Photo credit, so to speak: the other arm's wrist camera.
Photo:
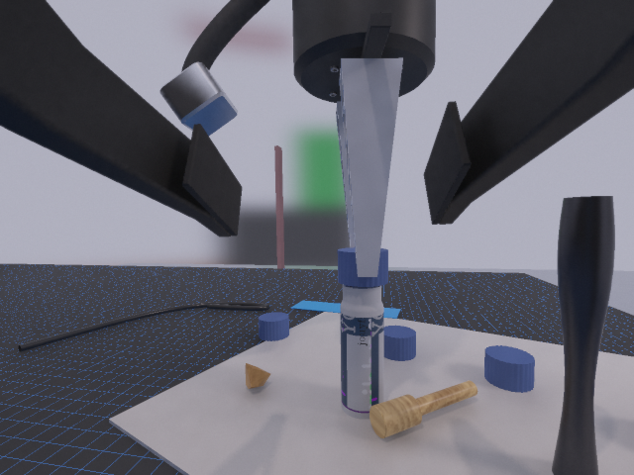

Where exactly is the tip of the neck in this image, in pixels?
(361, 283)
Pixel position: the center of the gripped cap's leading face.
(362, 281)
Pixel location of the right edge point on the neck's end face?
(380, 283)
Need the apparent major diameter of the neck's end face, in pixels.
37 px
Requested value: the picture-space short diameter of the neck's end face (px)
8 px
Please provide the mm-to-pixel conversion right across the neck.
1.6
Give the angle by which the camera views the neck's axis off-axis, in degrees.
78°
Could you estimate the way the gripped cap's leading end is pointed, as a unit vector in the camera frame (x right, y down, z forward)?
[0.01, 1.00, 0.07]
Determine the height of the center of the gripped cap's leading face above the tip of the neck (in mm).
1.5 mm
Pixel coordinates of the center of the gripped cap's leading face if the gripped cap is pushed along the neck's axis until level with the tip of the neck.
(362, 283)
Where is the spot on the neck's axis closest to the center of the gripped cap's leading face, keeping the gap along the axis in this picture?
(361, 281)
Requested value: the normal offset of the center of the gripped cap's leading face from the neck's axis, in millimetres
0.7 mm
